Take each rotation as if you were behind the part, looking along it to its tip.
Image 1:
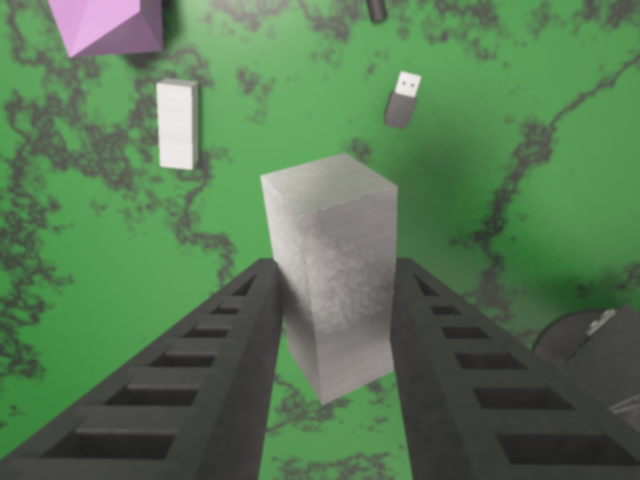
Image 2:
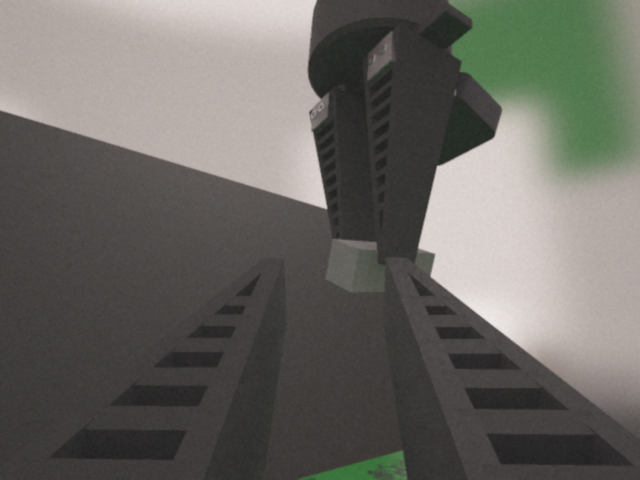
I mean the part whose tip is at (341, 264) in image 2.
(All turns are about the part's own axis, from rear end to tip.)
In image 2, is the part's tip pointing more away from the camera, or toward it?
Toward
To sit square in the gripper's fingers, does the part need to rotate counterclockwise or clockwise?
Clockwise
